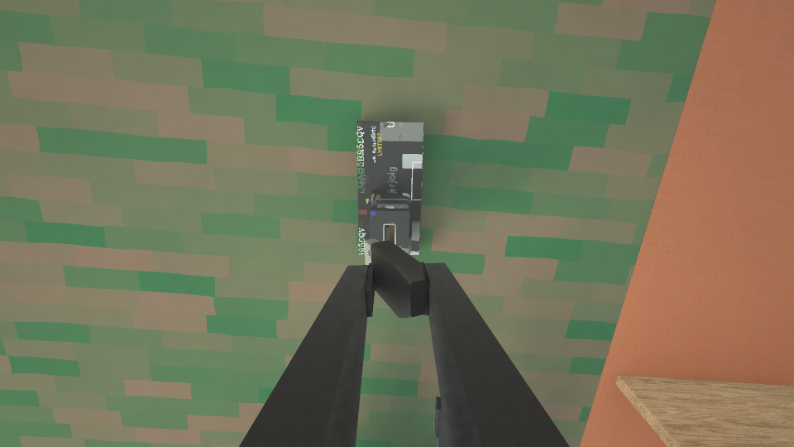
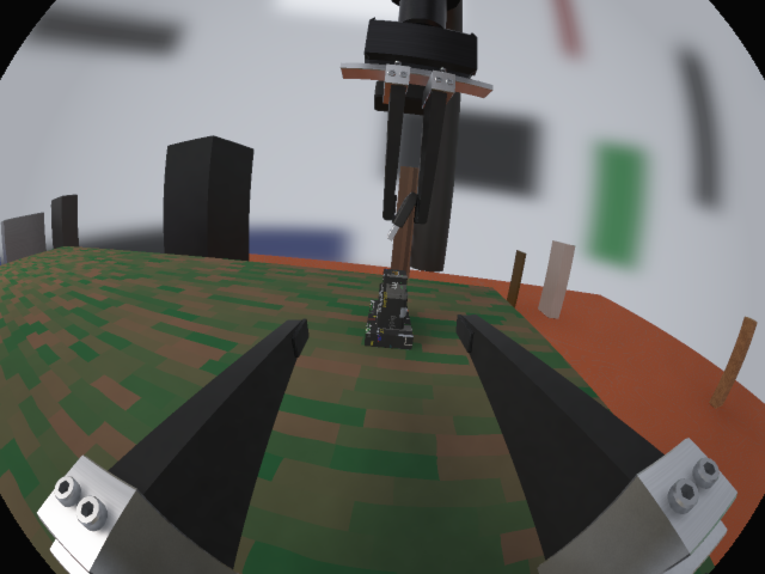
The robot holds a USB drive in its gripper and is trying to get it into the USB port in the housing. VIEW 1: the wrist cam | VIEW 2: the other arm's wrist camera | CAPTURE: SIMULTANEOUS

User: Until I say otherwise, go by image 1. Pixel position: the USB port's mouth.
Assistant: (389, 237)
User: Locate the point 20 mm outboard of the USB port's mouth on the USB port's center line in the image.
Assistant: (389, 254)
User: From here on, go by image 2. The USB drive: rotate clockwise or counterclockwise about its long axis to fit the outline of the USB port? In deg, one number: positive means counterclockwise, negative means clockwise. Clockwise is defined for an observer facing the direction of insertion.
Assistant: -2
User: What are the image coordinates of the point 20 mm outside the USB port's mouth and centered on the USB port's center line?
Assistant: (397, 247)
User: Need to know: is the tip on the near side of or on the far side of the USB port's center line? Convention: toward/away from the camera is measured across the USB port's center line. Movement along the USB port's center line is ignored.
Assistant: Far side
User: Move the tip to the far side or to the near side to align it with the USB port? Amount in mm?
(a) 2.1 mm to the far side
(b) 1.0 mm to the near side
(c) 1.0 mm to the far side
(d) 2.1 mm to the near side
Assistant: d
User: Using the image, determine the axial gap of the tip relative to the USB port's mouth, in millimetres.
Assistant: 25.9 mm
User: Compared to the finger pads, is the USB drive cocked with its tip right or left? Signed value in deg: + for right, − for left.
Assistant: -23
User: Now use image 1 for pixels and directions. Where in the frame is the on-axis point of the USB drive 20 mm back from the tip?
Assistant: (390, 272)
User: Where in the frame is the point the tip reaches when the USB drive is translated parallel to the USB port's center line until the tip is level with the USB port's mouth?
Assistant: (373, 232)
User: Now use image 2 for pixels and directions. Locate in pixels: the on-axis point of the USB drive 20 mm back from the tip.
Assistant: (401, 216)
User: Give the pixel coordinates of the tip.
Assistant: (388, 238)
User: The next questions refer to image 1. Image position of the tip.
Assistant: (370, 253)
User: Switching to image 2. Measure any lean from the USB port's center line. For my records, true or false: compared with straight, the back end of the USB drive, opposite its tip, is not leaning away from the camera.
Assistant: False
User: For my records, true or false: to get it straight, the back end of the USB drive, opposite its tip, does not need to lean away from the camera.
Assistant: True
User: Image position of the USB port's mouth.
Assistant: (395, 273)
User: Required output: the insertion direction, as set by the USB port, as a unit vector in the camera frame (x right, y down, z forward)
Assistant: [-0.09, 0.96, 0.28]
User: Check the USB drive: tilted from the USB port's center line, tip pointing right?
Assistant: No
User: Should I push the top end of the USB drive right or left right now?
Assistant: Left
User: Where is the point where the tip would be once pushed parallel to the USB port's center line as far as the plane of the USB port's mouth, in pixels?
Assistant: (385, 271)
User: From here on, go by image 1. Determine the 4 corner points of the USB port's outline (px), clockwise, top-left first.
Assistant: (384, 224), (394, 225), (394, 250), (384, 250)
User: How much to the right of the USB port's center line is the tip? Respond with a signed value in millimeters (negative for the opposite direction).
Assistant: -7.5
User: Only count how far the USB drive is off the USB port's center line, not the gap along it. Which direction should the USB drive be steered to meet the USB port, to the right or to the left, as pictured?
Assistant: It should be steered to the right.
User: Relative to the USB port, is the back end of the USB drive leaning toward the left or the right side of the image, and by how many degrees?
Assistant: Toward the right side, 23 degrees
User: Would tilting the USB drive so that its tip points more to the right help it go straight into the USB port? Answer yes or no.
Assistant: yes
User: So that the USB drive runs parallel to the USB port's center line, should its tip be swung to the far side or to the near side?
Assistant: Near side
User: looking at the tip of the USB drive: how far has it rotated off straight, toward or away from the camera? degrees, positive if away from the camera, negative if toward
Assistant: +4°
